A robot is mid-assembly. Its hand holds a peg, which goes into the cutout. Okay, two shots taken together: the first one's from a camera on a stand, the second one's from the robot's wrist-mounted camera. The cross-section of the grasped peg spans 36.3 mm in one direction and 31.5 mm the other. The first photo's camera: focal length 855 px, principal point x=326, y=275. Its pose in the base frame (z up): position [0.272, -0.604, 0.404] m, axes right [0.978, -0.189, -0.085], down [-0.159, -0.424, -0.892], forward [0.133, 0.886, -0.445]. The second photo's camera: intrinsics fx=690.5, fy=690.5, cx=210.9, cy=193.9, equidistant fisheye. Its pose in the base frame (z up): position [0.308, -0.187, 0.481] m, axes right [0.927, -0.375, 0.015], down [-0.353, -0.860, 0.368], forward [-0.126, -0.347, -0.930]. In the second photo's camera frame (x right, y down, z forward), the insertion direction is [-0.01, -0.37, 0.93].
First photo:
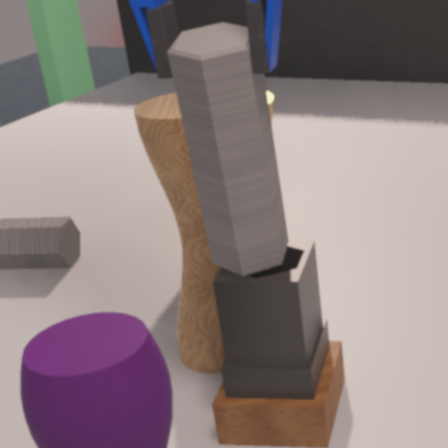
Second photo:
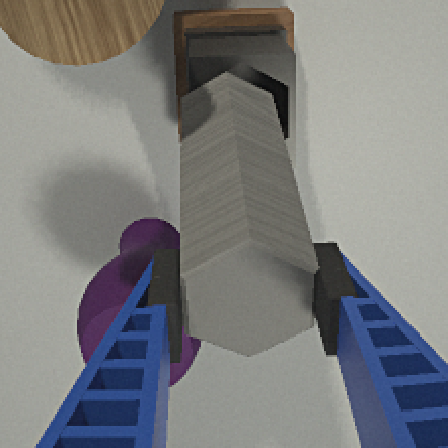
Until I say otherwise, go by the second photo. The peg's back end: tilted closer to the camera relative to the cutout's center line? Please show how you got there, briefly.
If it were straight, the peg would be seen about 15° from end-on
It's seen about 25° from end-on
Its back end leans 25 - 15 = 10° farther from the camera, so its tip points closer to the camera
Answer: no
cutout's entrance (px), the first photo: x=265, y=259
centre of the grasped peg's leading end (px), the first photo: x=251, y=254
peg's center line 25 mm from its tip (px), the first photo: x=243, y=207
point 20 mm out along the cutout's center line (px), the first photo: x=260, y=218
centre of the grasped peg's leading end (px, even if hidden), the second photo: x=227, y=118
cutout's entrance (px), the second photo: x=243, y=113
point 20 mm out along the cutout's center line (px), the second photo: x=246, y=129
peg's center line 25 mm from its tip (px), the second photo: x=231, y=150
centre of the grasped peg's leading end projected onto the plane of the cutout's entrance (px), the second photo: x=226, y=115
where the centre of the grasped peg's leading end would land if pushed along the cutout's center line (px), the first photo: x=252, y=260
